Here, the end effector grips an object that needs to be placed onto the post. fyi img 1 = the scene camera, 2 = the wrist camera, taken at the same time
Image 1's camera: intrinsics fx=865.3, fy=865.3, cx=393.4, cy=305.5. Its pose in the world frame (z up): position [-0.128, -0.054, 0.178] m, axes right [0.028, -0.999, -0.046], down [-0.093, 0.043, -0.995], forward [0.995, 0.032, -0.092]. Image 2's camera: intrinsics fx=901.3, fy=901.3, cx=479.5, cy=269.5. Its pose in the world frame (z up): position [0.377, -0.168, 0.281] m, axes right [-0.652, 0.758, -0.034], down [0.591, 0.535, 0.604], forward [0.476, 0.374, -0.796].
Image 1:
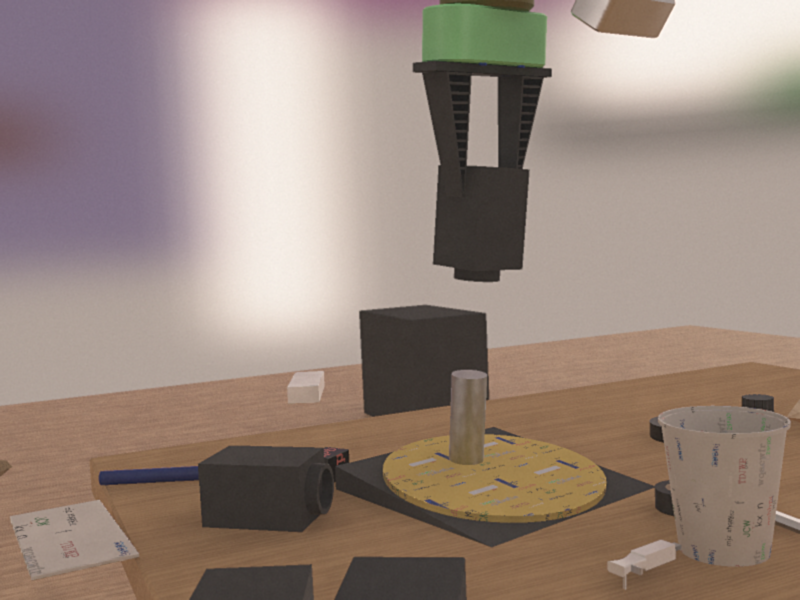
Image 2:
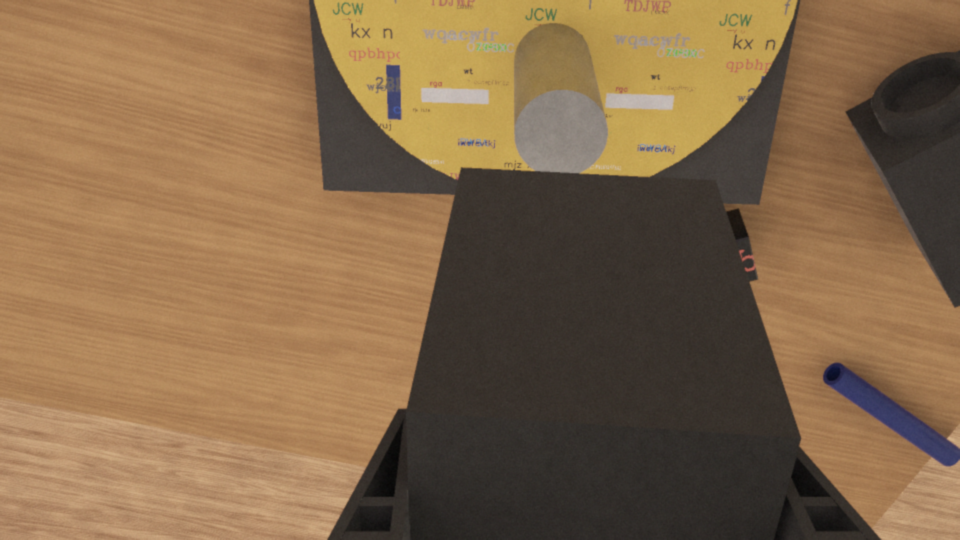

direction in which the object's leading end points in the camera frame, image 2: [0.08, -0.52, 0.85]
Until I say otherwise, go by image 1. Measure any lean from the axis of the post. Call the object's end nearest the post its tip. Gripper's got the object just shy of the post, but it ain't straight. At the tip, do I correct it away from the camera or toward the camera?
Away
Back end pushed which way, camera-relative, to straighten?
Toward the camera.
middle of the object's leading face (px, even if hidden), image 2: [577, 248]
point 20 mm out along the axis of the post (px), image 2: [564, 167]
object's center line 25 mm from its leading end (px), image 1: [479, 241]
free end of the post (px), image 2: [560, 134]
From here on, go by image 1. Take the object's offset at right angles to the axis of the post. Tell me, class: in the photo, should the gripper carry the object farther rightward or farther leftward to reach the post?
It should carry it farther leftward.
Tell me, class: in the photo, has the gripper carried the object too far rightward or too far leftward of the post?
It has carried it too far rightward.
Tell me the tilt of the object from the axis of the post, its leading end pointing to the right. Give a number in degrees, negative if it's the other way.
-1
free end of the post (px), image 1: [469, 374]
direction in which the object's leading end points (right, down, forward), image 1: [-0.05, 0.99, 0.14]
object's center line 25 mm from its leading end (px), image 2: [579, 323]
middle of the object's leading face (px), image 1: [476, 279]
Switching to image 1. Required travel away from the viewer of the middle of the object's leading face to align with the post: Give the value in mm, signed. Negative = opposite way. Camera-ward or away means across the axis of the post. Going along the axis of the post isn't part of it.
2
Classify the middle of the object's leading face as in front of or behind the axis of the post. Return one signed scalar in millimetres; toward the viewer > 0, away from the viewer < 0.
2
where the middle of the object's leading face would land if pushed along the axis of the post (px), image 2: [562, 122]
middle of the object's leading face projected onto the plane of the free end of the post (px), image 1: [472, 375]
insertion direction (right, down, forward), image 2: [0.03, -0.51, 0.86]
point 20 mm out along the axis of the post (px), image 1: [470, 345]
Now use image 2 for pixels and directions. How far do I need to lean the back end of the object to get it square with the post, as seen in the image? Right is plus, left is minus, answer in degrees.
3°
